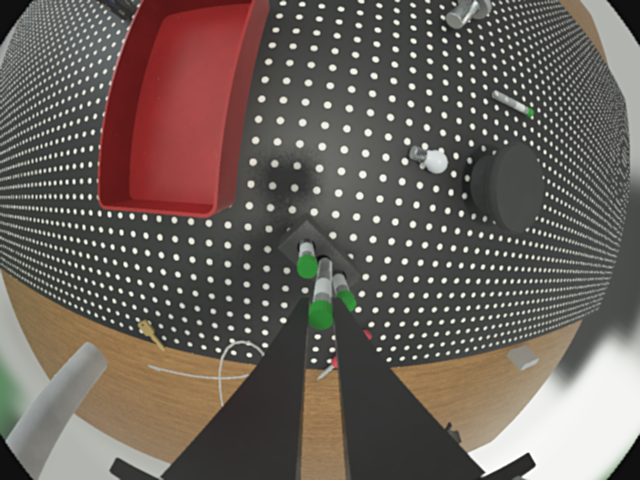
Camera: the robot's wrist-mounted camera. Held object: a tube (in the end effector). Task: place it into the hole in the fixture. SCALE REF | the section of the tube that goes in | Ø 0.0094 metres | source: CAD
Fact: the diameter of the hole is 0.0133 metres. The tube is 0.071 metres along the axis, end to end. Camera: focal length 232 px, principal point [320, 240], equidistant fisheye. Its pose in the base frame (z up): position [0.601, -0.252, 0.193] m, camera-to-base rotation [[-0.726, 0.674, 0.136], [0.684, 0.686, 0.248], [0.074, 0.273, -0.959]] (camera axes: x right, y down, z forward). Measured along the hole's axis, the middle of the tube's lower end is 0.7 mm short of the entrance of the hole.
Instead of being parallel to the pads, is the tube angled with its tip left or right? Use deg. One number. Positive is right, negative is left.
3

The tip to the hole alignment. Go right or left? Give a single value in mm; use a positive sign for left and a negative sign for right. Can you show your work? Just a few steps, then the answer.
Tip at [325, 263], hole at [322, 263]
Gap along the axis ≈ 0.7 mm
Pushed straight in, it lands at [325, 263]
Its miss has a component of 2.6 px right
Scale that way ≈ 1.35 px/mm
Offset = 2.6 / 1.35 = 1.9 mm
Answer: 1.9

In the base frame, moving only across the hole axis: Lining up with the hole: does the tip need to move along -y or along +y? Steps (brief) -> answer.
Move right ≈ -1.9 mm, along [-0.86, 0.50, 0.00]
Move to the far side ≈ -0.6 mm, along [0.50, 0.86, 0.00]
y: -1.9 × 0.5 + -0.6 × 0.86 = -1.5 mm
Answer: -y

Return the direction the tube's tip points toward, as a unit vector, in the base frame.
[-0.09, 0.09, -0.99]

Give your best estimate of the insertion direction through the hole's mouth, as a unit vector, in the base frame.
[0.00, 0.00, -1.00]

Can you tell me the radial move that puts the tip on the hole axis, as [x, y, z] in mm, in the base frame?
[1.4, -1.4, 0.0]

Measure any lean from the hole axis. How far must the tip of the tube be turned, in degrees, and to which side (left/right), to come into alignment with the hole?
7 degrees, left
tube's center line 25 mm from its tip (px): [324, 278]
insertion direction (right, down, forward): [-0.07, -0.27, 0.96]
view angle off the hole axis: 22°
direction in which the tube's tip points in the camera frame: [0.05, -0.27, 0.96]
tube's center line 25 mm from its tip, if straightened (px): [329, 278]
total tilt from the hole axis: 7°
